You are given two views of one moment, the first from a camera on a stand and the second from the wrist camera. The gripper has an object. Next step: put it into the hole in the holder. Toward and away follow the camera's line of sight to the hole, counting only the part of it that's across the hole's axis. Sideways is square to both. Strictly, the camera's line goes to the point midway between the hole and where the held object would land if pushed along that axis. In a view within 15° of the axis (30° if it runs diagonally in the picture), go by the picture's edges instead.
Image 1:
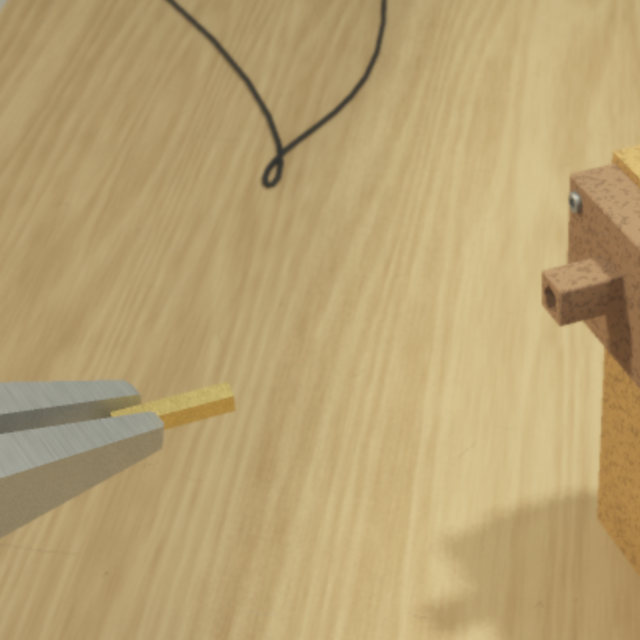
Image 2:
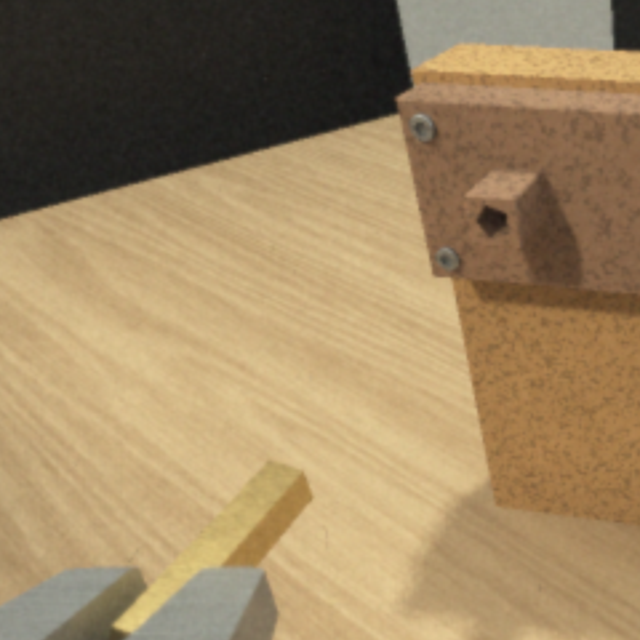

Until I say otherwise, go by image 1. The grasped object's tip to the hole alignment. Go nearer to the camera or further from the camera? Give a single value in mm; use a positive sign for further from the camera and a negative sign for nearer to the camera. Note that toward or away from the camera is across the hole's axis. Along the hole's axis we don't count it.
4
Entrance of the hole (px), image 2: (493,222)
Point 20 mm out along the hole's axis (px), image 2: (453,263)
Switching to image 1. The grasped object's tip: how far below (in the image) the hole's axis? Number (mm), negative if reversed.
3
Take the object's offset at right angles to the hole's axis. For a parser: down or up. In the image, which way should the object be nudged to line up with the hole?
up
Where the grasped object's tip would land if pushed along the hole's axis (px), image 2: (518,225)
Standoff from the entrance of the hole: 85 mm
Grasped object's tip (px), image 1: (230,396)
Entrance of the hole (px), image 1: (550,298)
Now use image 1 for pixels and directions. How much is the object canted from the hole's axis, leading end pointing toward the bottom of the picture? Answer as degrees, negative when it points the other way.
-0.3
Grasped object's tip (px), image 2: (287,482)
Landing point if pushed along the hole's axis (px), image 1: (559,310)
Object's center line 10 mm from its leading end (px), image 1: (189,407)
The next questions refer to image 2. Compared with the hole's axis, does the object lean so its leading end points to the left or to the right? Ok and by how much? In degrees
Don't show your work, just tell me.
Left, 0.4°
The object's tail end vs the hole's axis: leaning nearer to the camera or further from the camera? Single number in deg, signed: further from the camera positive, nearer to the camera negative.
-1.0
